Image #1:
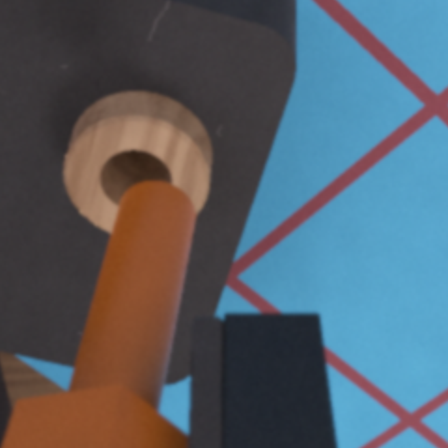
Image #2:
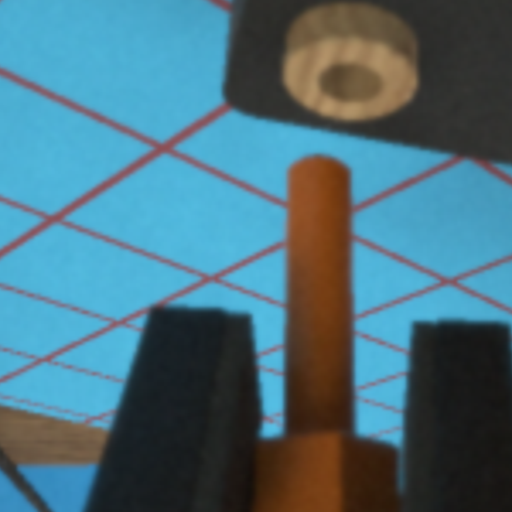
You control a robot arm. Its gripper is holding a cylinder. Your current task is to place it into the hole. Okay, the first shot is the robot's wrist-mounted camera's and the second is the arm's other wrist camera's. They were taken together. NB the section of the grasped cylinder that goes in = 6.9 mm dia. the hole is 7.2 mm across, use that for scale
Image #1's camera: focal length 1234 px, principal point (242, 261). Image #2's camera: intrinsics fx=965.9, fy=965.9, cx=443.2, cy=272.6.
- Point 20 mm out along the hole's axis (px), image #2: (344, 247)
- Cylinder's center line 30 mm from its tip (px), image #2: (319, 441)
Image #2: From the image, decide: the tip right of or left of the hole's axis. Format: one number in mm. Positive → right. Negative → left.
-3
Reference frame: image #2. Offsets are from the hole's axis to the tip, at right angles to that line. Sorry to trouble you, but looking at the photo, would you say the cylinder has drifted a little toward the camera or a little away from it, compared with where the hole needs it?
away
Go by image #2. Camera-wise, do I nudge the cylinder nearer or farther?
nearer
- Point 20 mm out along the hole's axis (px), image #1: (112, 309)
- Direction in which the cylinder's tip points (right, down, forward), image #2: [-0.06, -0.90, 0.43]
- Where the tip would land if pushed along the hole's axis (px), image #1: (166, 155)
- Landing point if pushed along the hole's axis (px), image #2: (323, 98)
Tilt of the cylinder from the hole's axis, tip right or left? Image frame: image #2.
Left
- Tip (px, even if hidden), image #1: (158, 208)
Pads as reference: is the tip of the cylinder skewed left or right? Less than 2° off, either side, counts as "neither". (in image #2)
Left
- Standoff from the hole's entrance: 9 mm
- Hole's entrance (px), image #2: (350, 83)
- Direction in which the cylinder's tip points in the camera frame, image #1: [0.08, -0.59, 0.80]
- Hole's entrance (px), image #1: (136, 181)
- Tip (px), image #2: (319, 168)
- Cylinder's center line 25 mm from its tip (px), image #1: (114, 397)
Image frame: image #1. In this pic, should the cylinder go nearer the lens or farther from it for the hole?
Farther
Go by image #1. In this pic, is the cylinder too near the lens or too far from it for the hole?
Too near
